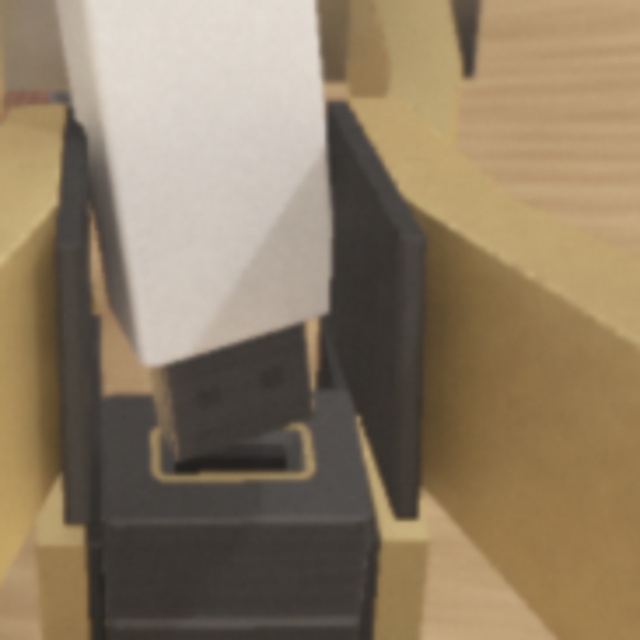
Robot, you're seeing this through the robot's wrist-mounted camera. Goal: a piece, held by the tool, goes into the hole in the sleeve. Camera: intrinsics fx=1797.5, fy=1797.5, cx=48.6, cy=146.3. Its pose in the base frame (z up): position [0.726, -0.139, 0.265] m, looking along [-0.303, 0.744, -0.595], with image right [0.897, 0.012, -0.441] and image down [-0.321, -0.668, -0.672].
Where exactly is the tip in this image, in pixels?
[237, 424]

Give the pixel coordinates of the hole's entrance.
[231, 452]

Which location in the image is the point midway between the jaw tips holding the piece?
[206, 213]

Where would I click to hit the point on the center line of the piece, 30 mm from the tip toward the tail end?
[197, 111]

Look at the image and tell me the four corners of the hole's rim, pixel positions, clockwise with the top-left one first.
[158, 431], [301, 429], [307, 473], [160, 475]

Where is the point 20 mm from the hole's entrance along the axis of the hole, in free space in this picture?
[237, 282]

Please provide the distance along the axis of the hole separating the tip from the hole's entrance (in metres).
0.010 m

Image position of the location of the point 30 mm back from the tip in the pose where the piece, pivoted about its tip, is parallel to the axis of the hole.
[247, 131]

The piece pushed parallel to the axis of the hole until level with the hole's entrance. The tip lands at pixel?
[234, 505]

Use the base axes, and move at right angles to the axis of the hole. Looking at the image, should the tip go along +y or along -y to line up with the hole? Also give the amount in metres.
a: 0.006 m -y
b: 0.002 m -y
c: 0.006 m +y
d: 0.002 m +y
c

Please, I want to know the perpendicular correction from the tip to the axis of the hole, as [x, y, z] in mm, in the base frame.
[0.0, 5.9, -0.4]

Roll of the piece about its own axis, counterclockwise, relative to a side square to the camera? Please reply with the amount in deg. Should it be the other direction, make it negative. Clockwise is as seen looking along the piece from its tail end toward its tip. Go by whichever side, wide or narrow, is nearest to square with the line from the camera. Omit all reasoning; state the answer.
+16

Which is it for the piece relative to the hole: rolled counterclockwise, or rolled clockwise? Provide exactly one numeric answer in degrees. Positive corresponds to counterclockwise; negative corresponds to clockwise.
+17

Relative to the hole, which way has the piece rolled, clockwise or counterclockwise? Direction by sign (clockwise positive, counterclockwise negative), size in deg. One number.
-17

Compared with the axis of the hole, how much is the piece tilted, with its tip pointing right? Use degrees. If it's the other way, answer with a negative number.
+7

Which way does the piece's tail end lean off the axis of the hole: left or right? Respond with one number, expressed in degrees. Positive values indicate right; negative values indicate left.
-7

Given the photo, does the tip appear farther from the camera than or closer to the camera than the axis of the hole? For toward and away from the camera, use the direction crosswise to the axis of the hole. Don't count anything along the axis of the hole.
closer

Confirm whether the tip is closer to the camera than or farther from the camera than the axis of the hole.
closer

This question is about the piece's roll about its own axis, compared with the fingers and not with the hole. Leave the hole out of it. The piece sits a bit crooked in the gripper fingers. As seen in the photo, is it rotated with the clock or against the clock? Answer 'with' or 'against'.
against

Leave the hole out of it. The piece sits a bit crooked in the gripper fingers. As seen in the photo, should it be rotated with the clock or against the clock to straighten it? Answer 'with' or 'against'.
with

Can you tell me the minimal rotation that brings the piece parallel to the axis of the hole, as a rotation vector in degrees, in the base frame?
[5, 6, -3]

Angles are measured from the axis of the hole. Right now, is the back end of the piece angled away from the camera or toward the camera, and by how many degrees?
Away from the camera, 5 degrees

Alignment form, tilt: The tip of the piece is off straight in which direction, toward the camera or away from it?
The tip is off straight by 5° toward the camera.

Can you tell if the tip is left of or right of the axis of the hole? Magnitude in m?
0.000 m

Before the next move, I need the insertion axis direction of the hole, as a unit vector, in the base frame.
[-0.40, -0.06, -0.91]

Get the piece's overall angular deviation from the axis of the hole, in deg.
9°
